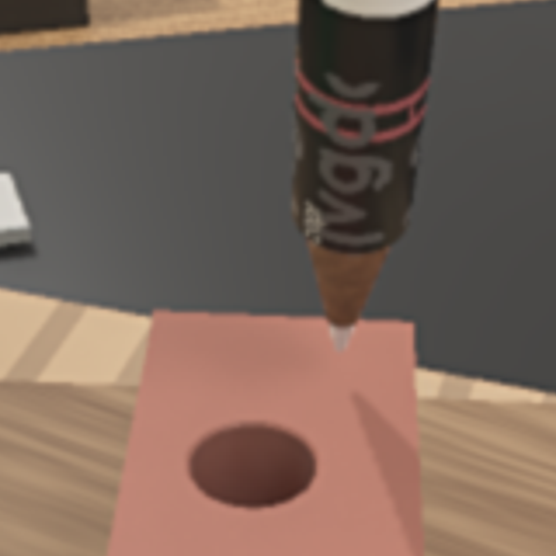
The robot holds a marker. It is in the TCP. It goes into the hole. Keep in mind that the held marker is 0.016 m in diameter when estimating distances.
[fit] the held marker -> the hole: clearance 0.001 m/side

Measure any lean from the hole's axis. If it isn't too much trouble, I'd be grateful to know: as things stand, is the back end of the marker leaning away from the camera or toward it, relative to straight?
Toward
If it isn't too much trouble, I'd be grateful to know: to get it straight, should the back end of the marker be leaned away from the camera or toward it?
Away
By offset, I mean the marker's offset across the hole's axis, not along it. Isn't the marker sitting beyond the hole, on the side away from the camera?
Yes
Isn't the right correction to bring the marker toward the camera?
Yes
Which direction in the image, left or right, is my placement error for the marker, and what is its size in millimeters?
Right, 12 mm
